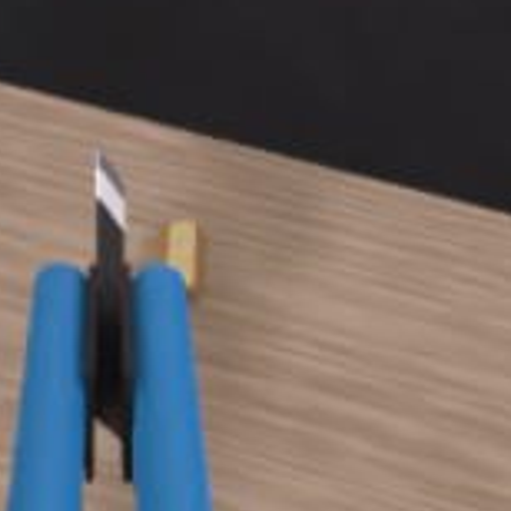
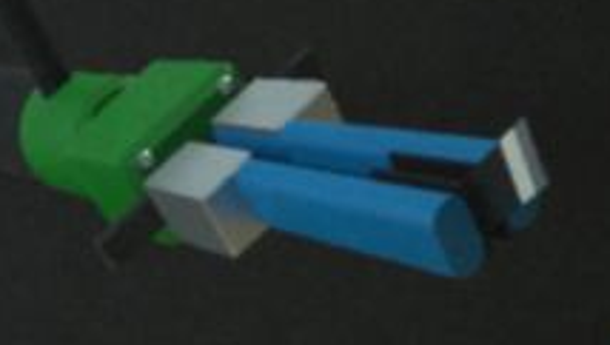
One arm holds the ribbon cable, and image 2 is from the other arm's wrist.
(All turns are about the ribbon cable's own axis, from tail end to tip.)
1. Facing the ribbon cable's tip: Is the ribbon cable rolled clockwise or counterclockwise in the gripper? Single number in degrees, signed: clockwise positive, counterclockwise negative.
21
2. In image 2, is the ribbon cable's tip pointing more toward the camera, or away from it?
Toward
